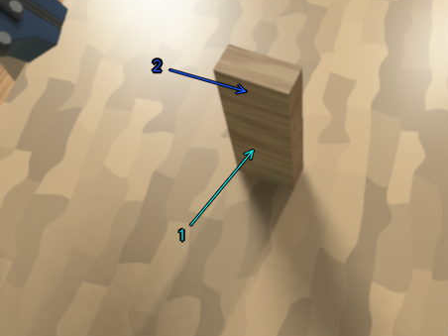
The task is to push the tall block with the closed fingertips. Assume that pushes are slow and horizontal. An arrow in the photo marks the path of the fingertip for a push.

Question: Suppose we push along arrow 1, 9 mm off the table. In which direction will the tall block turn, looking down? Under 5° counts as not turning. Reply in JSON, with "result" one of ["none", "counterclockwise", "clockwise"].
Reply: {"result": "clockwise"}
